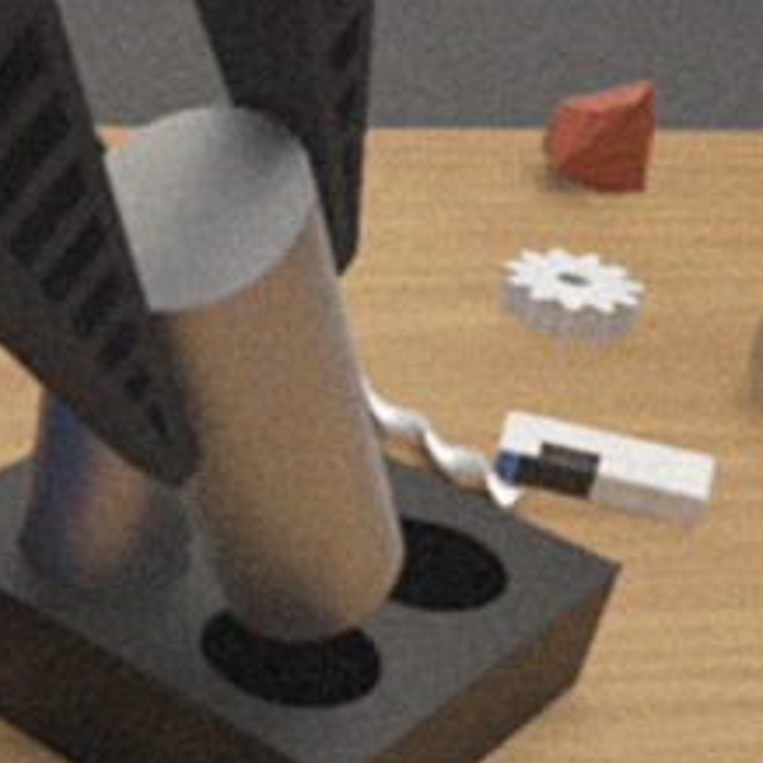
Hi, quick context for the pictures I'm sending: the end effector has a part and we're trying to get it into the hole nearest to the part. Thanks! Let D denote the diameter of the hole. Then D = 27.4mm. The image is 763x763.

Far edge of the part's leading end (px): (312, 478)
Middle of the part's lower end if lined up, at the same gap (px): (313, 562)
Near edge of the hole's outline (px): (278, 705)
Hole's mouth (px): (291, 652)
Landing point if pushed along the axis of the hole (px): (285, 647)
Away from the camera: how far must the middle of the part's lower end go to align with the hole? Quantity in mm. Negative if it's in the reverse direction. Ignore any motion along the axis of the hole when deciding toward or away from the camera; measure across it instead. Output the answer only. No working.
-1
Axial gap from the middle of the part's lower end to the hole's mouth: 16 mm
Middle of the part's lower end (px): (307, 558)
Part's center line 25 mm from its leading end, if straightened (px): (346, 400)
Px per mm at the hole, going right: 6.8
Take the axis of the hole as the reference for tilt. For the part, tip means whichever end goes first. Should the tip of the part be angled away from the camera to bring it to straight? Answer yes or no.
no
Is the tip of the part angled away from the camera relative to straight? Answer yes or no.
yes
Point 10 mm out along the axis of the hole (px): (305, 596)
